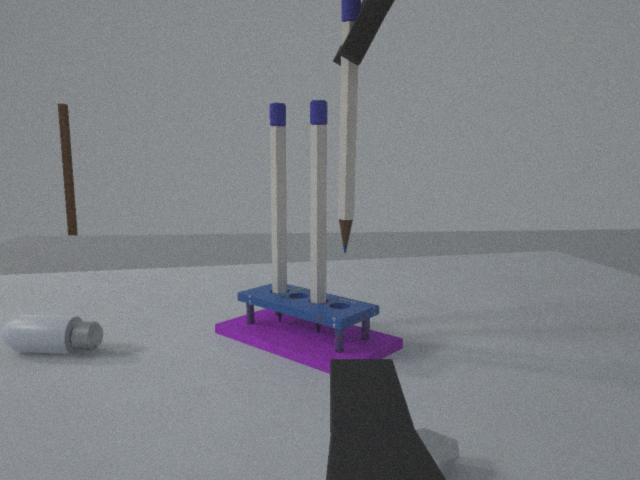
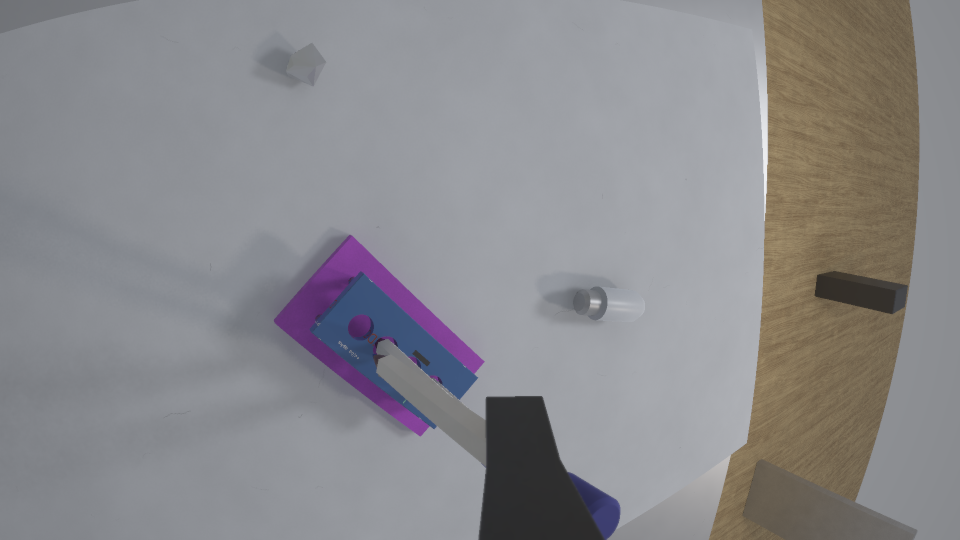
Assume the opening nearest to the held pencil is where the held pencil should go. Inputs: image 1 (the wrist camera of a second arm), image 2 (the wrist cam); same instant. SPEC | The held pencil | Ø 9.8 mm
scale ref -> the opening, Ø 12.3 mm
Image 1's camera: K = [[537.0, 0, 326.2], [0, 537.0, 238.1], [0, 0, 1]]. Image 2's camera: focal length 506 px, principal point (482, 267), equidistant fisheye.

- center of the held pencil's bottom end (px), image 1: (345, 252)
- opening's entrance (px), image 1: (339, 305)
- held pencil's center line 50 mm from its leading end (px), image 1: (347, 165)
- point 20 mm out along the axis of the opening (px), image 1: (340, 272)
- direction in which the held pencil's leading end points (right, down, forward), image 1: [-0.01, 0.96, 0.26]
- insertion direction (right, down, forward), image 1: [0.00, 0.99, 0.17]
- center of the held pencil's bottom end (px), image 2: (373, 355)
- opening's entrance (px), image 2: (361, 327)
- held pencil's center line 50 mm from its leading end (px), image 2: (417, 390)
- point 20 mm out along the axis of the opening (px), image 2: (373, 340)
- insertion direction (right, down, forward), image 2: [-0.47, -0.16, 0.87]
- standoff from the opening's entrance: 31 mm
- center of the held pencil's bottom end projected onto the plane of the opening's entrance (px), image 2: (354, 333)
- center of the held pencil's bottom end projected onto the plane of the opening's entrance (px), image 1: (344, 304)
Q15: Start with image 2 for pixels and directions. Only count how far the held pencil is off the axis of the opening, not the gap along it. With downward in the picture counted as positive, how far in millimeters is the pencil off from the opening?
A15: +2 mm
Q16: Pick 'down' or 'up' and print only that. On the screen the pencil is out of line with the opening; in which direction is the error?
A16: down
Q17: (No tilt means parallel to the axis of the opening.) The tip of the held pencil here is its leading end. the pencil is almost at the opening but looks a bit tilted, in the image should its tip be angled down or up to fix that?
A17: its tip should be angled up.
